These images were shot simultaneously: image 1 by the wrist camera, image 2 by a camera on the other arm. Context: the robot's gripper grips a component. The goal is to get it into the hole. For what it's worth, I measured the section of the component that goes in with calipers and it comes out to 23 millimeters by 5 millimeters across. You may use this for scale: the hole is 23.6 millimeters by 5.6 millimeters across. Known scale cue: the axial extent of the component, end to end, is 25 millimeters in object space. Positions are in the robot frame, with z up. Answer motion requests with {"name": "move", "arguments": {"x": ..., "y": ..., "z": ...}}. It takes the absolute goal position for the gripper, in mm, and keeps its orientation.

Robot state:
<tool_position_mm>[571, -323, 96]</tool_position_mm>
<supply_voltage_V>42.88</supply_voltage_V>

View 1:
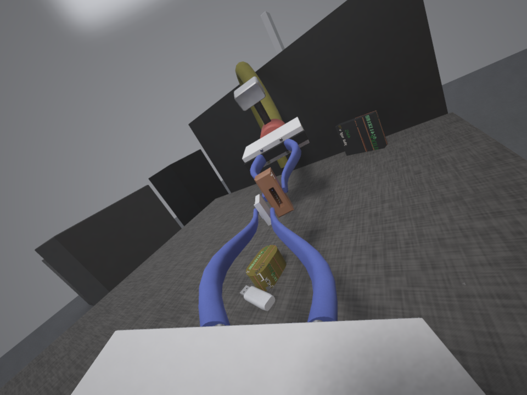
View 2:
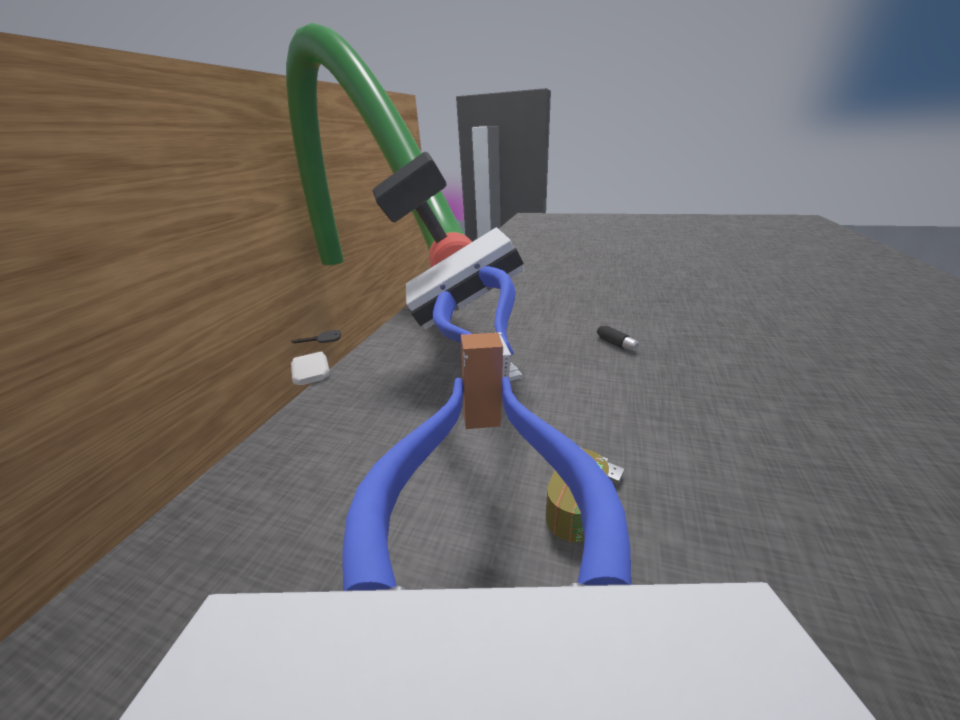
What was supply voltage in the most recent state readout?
42.88 V
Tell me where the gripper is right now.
[571, -323, 96]
